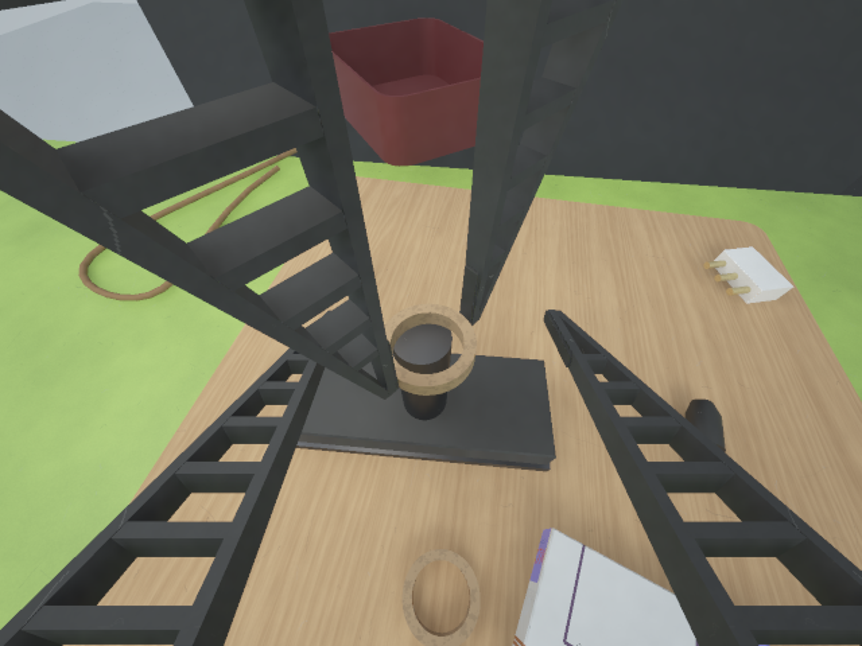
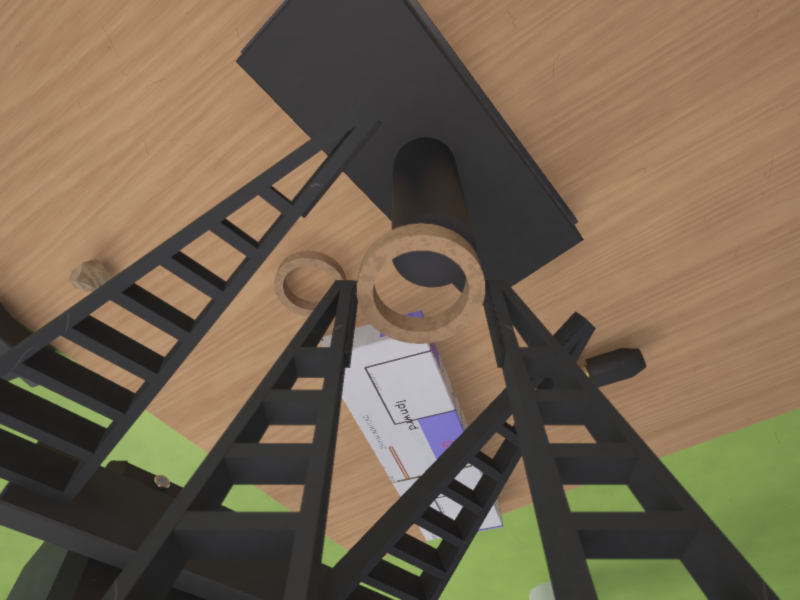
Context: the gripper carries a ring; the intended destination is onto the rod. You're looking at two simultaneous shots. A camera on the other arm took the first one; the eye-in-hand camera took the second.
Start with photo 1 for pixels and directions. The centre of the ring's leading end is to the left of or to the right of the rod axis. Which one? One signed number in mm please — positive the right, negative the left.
1.9
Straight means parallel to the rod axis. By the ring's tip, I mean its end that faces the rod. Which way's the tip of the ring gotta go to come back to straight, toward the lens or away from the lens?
Away
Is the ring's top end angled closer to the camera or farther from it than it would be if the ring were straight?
It's angled farther from the camera.
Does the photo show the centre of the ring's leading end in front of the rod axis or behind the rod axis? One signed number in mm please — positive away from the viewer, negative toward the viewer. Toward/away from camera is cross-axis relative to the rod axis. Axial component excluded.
-7.0
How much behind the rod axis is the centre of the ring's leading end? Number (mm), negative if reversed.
-7.0
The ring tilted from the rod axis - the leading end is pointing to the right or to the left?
Right
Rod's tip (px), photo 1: [421, 337]
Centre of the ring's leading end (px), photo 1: [428, 352]
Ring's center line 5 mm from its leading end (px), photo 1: [427, 343]
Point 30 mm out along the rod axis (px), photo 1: [418, 276]
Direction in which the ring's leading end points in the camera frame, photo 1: [0.03, 0.60, 0.80]
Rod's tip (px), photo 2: [433, 251]
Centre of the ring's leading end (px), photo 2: [419, 279]
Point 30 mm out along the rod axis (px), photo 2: [442, 330]
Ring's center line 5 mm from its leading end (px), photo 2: [420, 290]
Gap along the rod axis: 2.2 mm
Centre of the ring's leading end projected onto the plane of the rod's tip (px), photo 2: [419, 274]
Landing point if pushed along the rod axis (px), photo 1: [428, 355]
